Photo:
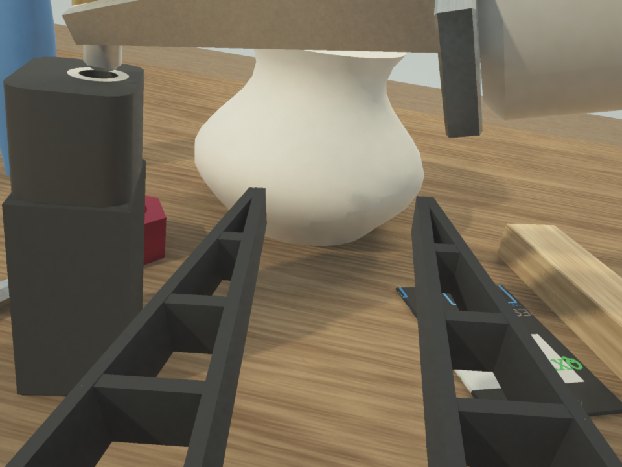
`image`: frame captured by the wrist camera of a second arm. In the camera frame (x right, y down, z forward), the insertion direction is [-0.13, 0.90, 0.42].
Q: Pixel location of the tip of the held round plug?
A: (102, 66)
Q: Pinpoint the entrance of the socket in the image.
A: (98, 74)
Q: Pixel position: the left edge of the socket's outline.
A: (78, 73)
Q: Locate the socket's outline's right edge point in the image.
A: (118, 75)
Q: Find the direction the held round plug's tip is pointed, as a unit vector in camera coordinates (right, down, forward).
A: [-0.19, 0.83, 0.53]
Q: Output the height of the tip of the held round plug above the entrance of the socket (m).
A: 0.0025 m
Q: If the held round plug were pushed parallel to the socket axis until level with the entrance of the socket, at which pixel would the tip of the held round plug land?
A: (102, 75)
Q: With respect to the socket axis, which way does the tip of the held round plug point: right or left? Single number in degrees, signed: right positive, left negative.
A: -0.9
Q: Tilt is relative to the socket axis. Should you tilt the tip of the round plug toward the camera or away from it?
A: toward
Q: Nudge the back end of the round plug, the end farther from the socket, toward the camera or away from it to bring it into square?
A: Away from it
